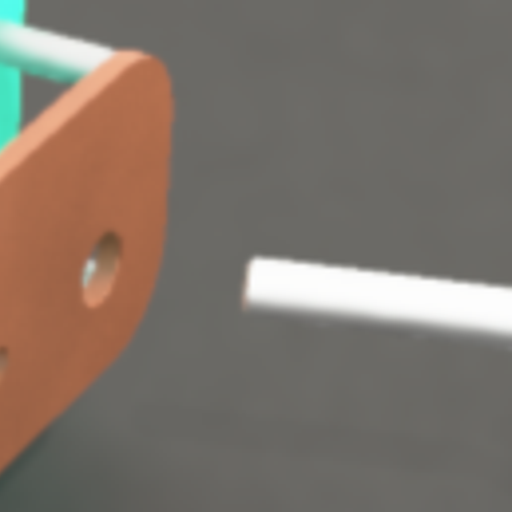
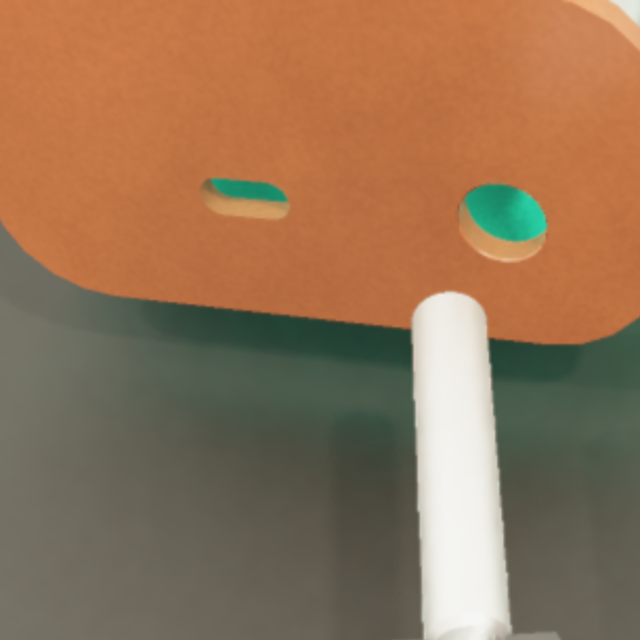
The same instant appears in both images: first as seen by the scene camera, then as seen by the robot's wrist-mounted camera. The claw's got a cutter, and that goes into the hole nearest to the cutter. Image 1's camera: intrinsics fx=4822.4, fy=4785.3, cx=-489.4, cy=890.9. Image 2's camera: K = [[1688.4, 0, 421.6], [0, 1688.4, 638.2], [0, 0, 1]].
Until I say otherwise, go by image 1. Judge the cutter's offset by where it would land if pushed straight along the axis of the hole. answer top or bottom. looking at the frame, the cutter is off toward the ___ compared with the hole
top
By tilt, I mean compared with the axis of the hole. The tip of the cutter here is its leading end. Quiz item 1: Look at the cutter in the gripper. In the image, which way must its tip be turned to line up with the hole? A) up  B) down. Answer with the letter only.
A
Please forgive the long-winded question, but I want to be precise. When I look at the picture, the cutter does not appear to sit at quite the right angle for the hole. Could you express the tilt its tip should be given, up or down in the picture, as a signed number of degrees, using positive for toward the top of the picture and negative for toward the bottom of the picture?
+9°
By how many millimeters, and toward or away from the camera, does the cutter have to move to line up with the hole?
2.0 mm away from the camera.
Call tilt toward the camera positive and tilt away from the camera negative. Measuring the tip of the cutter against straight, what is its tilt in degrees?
+15°
